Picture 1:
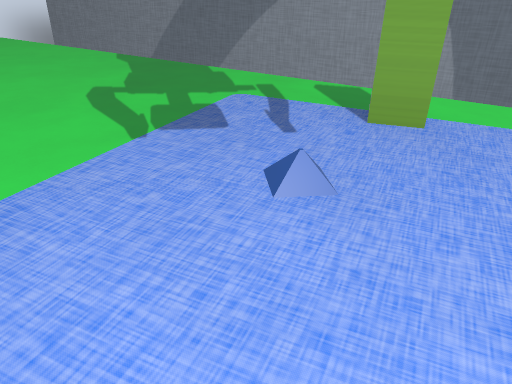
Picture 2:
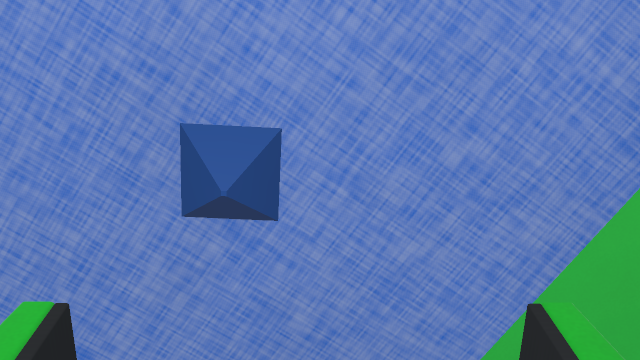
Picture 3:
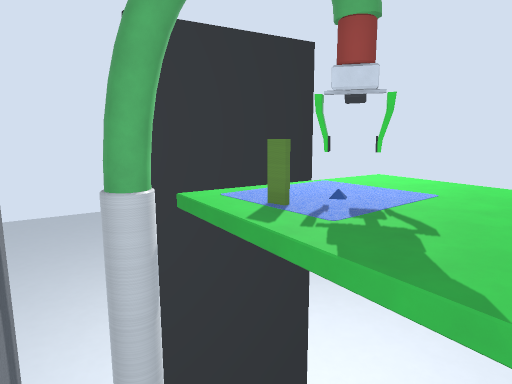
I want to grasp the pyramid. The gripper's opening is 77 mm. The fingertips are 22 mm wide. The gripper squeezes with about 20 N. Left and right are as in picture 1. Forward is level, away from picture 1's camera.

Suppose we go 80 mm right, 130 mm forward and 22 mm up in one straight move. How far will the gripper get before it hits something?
About 87 mm
